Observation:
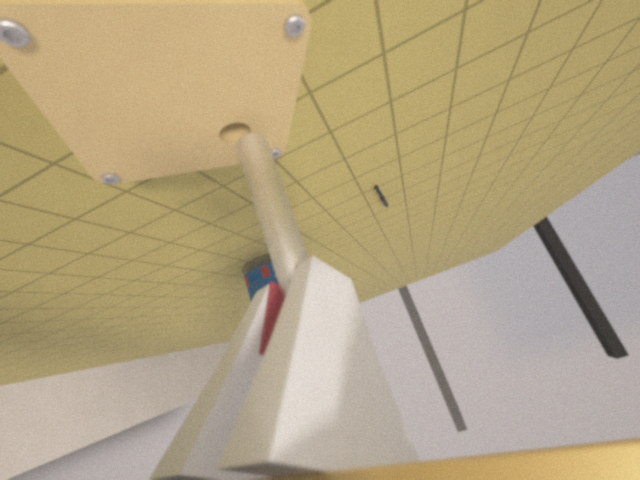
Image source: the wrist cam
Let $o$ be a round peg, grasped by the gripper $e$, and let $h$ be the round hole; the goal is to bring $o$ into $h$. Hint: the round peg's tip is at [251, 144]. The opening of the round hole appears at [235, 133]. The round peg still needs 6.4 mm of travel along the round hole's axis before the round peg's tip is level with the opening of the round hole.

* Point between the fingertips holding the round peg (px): [302, 283]
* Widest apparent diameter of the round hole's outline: 32 px
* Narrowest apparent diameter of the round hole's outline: 21 px
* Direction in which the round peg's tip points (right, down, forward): [-0.33, -0.88, 0.33]
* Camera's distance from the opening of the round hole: 13.3 cm
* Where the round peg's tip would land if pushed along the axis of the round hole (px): [247, 130]
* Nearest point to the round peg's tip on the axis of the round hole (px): [239, 147]
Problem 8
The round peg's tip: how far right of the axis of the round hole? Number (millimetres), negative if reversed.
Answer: 5
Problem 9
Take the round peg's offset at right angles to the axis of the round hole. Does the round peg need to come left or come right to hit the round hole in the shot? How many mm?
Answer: Left, 5 mm
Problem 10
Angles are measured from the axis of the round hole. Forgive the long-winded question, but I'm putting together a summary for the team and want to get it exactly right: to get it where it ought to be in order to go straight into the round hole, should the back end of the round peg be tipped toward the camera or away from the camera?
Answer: Away
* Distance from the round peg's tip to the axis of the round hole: 5 mm
